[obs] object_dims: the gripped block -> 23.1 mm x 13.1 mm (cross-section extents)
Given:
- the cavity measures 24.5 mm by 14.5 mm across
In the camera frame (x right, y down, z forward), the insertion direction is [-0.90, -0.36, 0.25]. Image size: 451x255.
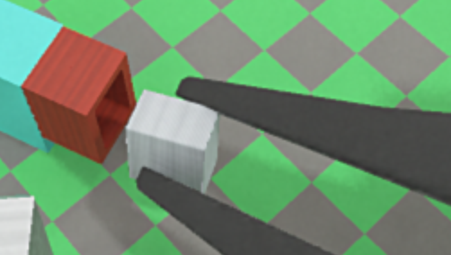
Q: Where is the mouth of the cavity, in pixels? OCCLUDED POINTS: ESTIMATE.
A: (113, 110)
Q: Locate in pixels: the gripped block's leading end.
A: (136, 134)
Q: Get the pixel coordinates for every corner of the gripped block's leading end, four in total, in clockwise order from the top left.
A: (144, 88), (146, 139), (129, 178), (125, 127)
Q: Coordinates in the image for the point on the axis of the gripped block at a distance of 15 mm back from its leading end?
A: (191, 149)
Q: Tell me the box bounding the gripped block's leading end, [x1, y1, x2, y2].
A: [125, 88, 146, 178]
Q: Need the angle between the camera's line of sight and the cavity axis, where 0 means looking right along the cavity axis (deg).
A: 71.3
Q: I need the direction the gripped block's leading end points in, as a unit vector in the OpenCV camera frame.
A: [-0.96, -0.24, 0.16]
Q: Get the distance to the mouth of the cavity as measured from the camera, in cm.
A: 24.5 cm
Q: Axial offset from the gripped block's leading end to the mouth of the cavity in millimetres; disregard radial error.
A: 11.4 mm
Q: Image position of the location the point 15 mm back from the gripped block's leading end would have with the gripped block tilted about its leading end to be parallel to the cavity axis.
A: (187, 157)
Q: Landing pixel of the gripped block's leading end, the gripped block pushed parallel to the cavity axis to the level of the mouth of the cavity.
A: (99, 117)
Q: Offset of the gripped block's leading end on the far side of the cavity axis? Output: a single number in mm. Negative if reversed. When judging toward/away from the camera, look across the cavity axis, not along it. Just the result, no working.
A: -8.6
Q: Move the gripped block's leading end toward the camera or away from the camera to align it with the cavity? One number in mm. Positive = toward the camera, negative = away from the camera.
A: -8.6
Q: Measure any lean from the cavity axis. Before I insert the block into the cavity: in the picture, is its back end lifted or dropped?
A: Lifted
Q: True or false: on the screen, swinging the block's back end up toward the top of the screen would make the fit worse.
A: True
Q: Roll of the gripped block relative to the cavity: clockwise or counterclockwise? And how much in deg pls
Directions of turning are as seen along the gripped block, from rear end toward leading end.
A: 10.0° clockwise
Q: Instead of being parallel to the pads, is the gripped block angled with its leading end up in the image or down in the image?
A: Down
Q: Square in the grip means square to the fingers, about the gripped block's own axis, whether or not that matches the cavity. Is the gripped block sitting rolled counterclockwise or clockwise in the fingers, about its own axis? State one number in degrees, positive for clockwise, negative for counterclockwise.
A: 30.8
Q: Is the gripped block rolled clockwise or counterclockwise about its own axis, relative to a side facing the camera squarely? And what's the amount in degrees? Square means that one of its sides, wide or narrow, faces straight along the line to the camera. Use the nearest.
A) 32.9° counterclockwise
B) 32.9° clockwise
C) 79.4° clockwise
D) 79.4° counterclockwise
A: B
